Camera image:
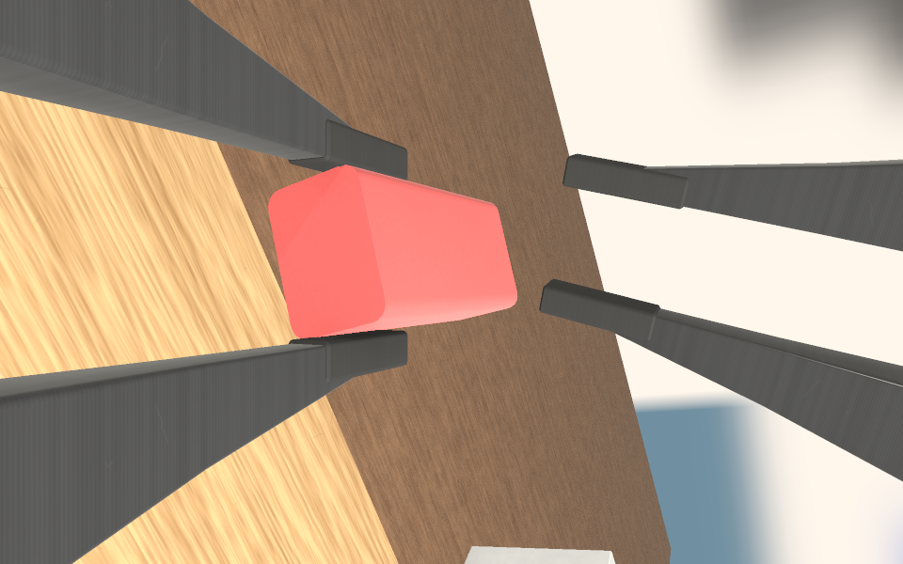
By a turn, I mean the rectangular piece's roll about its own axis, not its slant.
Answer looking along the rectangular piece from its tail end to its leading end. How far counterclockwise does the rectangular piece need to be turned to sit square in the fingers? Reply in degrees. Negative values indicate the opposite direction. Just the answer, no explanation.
-13.8
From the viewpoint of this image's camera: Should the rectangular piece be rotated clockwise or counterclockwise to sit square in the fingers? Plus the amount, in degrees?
clockwise, 13.8°
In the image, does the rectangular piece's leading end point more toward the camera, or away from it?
away
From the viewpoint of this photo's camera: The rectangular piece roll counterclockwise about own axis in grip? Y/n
yes
